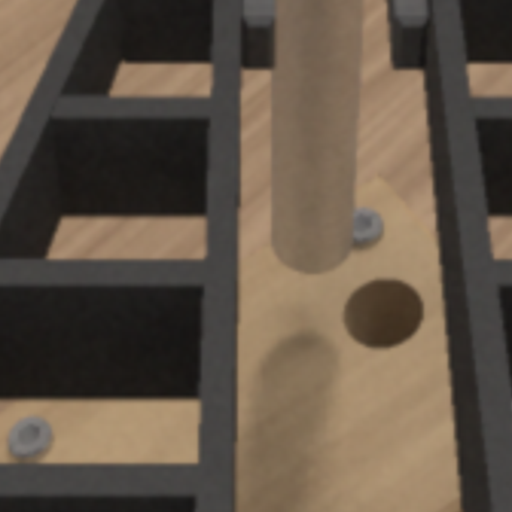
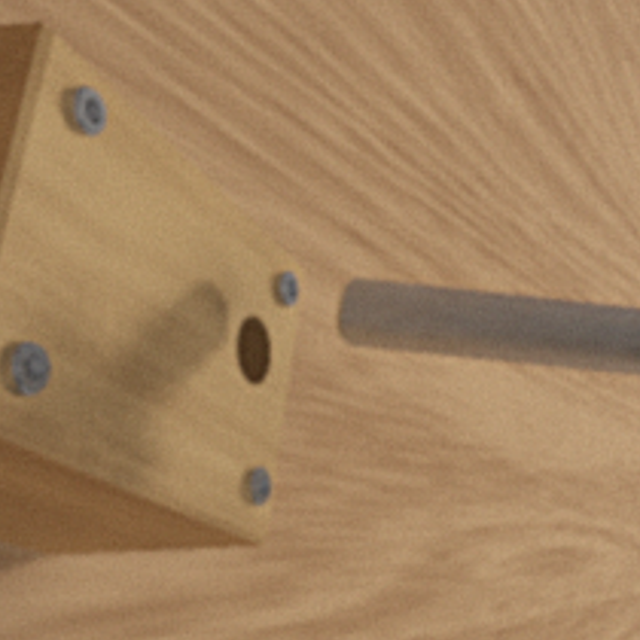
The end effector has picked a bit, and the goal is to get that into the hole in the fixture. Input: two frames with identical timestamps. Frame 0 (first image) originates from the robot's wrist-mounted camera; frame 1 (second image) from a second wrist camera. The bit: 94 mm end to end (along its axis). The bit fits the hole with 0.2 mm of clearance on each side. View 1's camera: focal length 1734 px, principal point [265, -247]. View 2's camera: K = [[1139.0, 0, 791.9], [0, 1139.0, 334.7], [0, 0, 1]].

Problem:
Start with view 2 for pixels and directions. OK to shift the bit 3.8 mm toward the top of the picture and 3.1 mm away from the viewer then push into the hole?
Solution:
Not yet. That move goes the wrong way. Swing the bit's back end 9° toward the top of the picture and 6° toward the viewer, pivoting on its leading end. Shift the bit 3.8 mm toward the bottom of the picture and 3.1 mm away from the viewer. Then push it straight in.
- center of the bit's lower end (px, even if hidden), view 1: [311, 244]
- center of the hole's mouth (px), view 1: [383, 313]
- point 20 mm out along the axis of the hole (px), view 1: [349, 181]
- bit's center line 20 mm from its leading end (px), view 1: [315, 100]
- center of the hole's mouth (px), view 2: [254, 350]
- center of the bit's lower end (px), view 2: [346, 311]
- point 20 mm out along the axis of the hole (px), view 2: [429, 341]
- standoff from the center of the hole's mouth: 12.1 mm
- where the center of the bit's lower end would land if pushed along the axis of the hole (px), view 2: [238, 316]
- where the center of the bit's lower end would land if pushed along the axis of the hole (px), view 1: [333, 321]
